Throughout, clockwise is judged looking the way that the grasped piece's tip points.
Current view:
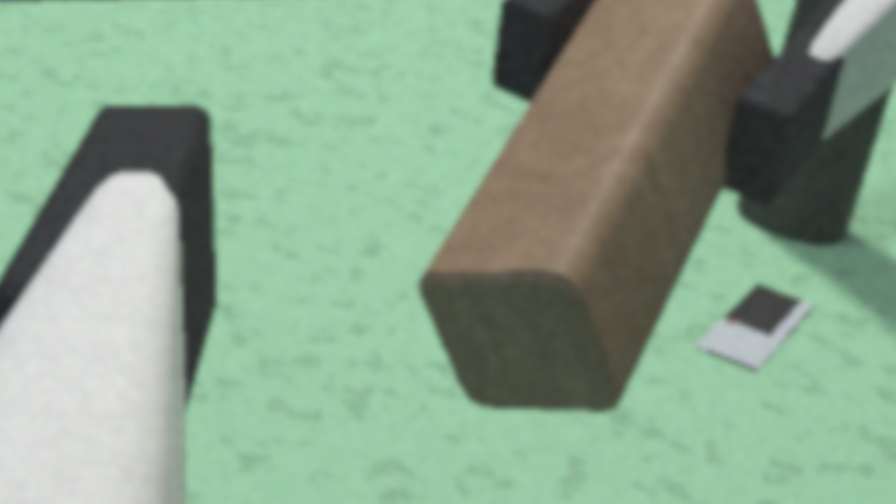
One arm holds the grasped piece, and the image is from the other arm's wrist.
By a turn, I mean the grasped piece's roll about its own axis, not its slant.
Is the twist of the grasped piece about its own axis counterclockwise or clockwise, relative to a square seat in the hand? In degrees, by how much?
clockwise, 25 degrees
